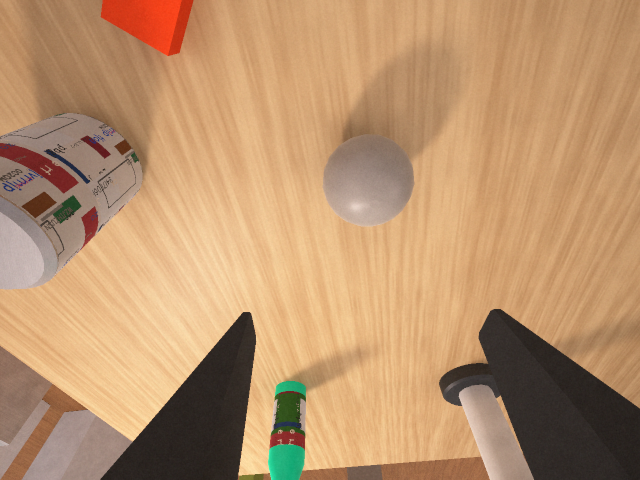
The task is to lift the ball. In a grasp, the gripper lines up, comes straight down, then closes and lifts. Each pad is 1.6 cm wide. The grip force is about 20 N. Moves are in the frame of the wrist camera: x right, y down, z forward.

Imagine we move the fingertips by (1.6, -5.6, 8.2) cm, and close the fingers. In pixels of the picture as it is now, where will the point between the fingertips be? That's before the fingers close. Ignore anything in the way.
(372, 202)

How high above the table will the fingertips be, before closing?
6.3 cm

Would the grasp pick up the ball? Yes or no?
No

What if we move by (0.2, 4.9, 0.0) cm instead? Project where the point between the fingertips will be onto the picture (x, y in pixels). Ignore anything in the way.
(374, 452)

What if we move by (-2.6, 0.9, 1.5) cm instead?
(302, 334)

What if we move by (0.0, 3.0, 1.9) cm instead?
(362, 380)

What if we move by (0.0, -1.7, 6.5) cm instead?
(351, 264)

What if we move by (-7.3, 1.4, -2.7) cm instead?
(130, 400)

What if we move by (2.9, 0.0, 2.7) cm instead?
(422, 307)
